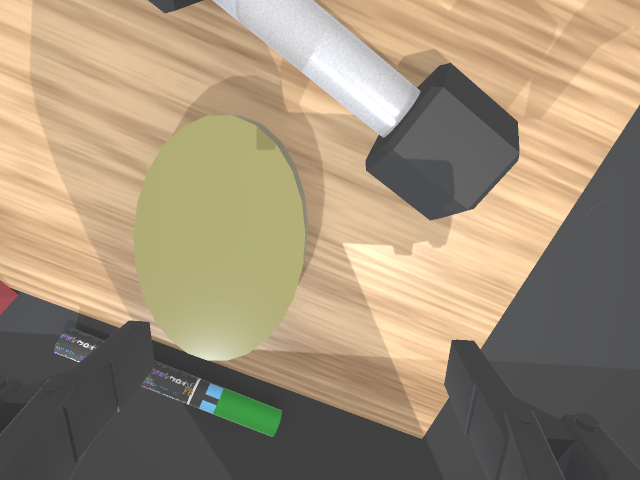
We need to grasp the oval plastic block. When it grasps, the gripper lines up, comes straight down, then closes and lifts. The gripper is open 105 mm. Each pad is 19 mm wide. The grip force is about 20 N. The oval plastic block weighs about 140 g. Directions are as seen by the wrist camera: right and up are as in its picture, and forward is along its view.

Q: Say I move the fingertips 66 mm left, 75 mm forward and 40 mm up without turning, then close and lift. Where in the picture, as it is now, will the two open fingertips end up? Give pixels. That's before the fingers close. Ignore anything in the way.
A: [95, 235] and [282, 245]

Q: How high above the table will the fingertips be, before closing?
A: 3 mm

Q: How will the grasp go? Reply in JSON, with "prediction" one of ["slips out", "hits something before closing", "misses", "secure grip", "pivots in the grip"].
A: {"prediction": "hits something before closing"}

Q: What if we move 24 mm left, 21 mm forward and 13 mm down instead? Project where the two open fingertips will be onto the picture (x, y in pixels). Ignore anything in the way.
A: [118, 360] and [371, 376]

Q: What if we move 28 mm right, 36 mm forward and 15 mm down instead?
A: [250, 354] and [483, 368]

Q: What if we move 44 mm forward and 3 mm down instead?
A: [194, 324] and [415, 337]

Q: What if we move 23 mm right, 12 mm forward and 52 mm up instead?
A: [226, 202] and [497, 214]
